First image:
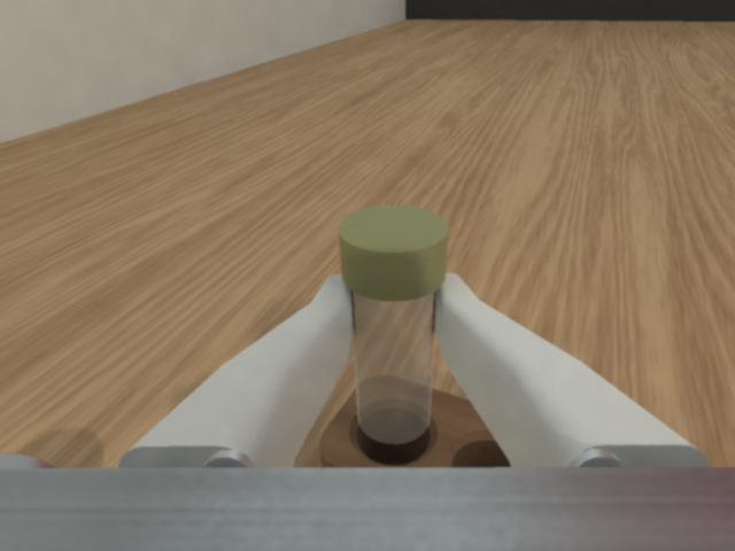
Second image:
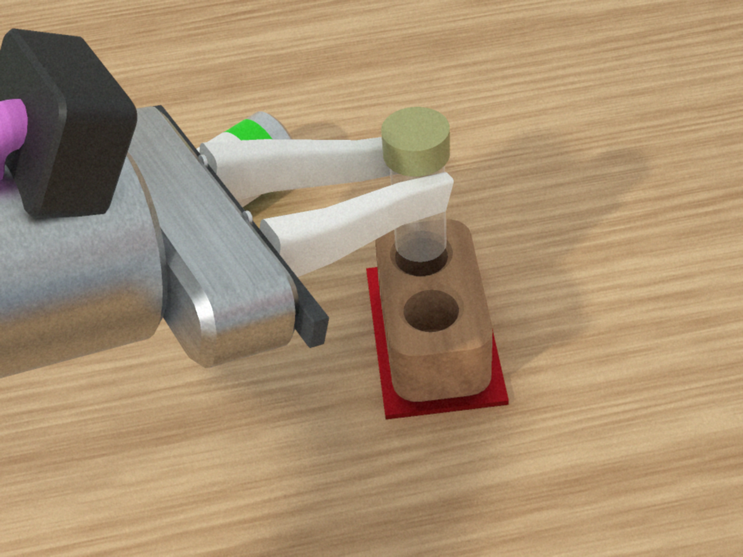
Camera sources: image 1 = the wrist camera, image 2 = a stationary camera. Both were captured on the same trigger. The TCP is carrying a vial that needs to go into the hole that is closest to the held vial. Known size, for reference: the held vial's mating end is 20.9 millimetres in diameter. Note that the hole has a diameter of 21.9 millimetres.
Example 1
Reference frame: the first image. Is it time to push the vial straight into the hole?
Yes. It's lined up and straight, so slide it straight in.
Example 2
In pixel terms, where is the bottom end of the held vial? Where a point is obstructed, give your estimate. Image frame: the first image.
(393, 417)
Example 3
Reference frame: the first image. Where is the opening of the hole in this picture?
(393, 430)
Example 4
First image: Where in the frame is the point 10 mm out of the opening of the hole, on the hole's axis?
(393, 405)
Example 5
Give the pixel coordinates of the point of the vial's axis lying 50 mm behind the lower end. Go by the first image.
(393, 268)
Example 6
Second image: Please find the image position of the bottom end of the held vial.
(420, 244)
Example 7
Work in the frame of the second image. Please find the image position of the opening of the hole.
(421, 253)
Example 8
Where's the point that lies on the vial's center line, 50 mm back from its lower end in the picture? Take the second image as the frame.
(416, 151)
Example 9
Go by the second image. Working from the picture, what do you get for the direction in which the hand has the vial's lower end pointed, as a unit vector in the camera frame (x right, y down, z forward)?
[0.07, 0.67, 0.74]
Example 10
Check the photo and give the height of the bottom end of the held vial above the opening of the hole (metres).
0.0053 m
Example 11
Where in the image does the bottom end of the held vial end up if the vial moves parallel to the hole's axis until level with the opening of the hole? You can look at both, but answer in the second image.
(421, 253)
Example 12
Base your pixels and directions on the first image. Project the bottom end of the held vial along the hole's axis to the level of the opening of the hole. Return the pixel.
(393, 430)
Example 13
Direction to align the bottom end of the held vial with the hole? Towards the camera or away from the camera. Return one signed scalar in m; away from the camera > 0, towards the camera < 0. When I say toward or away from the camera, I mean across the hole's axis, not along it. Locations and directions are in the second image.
0.0002
